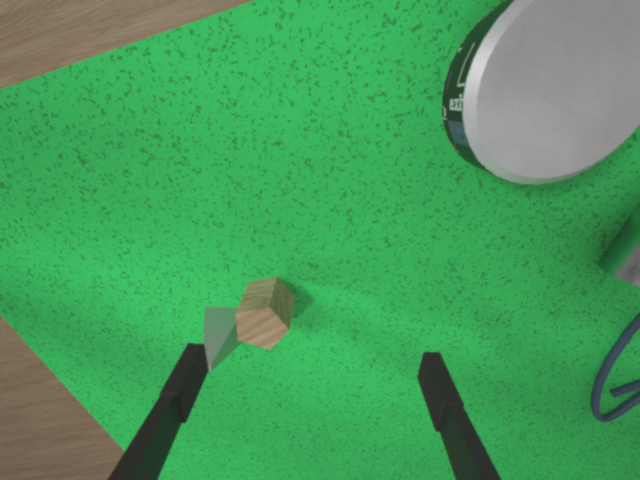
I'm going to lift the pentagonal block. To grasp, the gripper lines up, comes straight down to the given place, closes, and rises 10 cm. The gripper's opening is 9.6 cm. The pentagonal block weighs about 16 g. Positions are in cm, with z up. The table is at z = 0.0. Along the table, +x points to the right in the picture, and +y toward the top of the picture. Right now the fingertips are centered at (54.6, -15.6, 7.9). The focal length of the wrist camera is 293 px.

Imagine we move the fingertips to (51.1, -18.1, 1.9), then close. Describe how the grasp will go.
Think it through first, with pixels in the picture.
Open fingertips: (192, 313) and (335, 318)
Their height above the table: 1.9 cm
Way in: clear.
The fingers overlap it by 1.5 cm from their tips.
Width at the pads: 3.2 cm
Once gripped, the pads press on it head-on.
Weight: about 16 g
Center of mass: (265, 310), 0.3 cm horizontally from the middle of where it's gripped
The pads can hold that.
Answer: It's held firmly, and lifts cleanly.
